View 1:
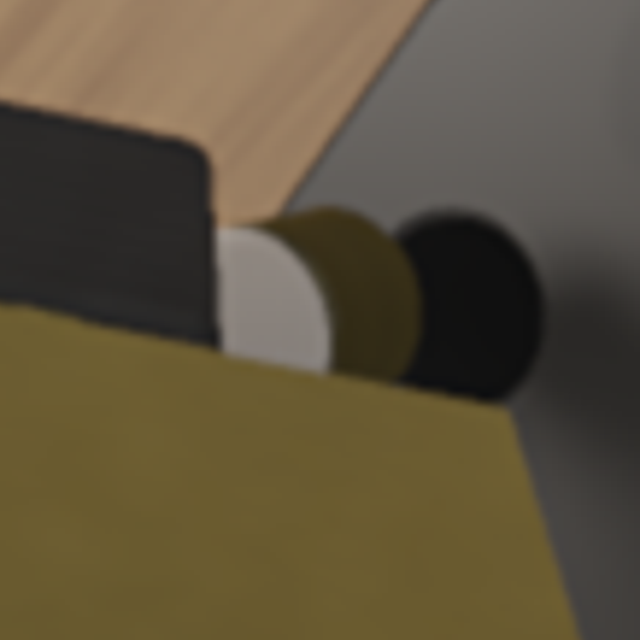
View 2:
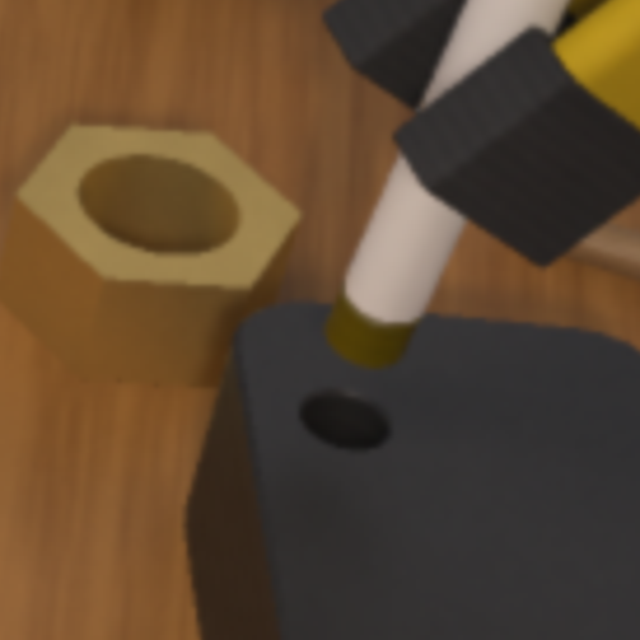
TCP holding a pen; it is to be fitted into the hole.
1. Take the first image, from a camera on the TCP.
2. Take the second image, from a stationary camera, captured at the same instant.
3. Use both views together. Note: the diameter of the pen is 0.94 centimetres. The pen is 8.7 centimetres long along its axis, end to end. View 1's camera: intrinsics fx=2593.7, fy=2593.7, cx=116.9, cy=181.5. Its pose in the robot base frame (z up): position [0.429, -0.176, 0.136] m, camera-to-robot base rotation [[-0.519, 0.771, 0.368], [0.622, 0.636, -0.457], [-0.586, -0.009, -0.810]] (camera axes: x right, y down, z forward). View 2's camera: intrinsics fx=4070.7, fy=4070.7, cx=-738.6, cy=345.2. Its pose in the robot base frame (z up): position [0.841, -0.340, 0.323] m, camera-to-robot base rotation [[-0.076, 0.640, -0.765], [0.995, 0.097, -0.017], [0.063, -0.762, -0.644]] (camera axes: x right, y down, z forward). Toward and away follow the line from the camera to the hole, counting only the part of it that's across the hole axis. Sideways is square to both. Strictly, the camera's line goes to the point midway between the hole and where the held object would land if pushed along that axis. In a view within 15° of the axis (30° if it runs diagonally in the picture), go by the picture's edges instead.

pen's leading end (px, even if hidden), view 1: [347, 300]
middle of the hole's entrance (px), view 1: [451, 313]
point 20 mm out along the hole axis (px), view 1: [236, 328]
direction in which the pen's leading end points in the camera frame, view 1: [0.62, -0.12, 0.78]
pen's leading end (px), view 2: [362, 343]
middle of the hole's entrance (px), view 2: [345, 419]
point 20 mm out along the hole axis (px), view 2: [387, 286]
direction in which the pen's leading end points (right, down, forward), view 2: [-0.10, 0.67, 0.74]
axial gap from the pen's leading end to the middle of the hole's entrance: 10.7 mm
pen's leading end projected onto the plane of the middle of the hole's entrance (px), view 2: [340, 413]
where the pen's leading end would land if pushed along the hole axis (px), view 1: [455, 294]
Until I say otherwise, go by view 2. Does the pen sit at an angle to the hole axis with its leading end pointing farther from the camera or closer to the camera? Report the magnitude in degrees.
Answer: farther, 6 degrees
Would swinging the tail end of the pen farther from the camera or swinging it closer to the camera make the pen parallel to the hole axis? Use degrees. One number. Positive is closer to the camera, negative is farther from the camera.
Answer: -6
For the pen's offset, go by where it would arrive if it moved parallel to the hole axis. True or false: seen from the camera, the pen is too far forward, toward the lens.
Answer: False
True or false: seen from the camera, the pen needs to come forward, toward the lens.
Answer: True
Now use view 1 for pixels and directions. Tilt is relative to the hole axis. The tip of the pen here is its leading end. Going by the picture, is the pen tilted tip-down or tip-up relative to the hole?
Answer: tip-up
